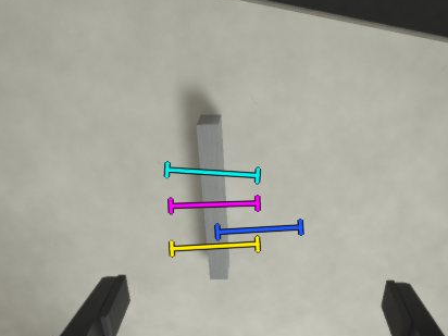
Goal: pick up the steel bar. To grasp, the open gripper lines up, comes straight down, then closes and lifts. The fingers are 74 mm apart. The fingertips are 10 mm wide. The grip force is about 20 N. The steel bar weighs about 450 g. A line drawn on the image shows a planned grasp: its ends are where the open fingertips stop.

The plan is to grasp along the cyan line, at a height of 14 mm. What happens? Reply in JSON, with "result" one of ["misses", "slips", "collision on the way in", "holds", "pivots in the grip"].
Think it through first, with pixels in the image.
Open fingertips: (167, 169) and (257, 175)
Way in: clear.
The fingers overlap it by 10 mm from their tips.
Width at the pads: 16 mm
Once gripped, the pads press on it about 5° from head-on.
Weight: about 450 g
Center of mass: (215, 202), 30 mm horizontally from the middle of where it's gripped
The pads can hold that.
Answer: {"result": "holds"}
